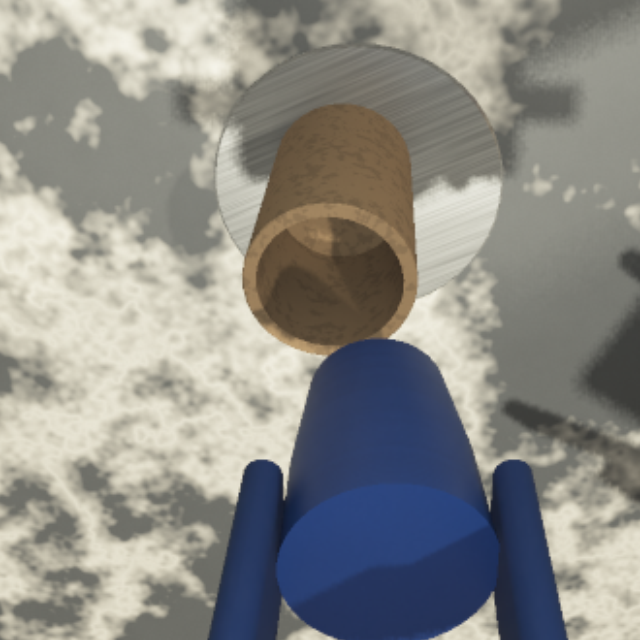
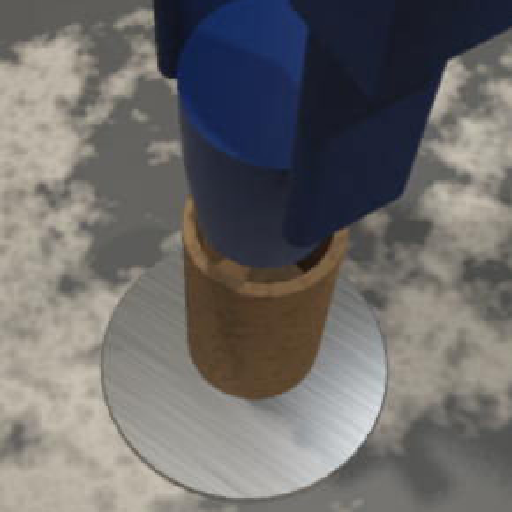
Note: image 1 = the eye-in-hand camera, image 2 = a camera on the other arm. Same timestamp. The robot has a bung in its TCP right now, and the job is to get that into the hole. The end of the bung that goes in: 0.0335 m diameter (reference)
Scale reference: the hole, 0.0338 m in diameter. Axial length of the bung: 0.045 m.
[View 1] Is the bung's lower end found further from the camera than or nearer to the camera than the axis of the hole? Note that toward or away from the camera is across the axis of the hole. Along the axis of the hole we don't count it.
Further
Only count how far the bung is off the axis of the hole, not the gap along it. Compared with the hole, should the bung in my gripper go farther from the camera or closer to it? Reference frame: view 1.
It should go closer to the camera.
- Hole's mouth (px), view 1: (329, 283)
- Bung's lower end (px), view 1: (377, 395)
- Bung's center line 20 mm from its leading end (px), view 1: (382, 462)
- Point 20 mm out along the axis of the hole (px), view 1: (324, 331)
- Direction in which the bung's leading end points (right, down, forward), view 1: [-0.05, -0.45, 0.89]
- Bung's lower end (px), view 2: (262, 208)
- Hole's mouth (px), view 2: (264, 222)
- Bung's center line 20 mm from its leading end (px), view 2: (271, 156)
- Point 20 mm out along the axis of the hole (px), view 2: (269, 175)
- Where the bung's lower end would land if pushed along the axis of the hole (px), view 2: (256, 274)
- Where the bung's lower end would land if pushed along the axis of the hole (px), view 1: (378, 318)
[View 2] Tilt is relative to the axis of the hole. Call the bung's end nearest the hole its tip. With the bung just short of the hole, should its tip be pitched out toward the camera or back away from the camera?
Out toward the camera
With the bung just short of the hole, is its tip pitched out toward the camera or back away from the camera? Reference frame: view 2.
Back away from the camera
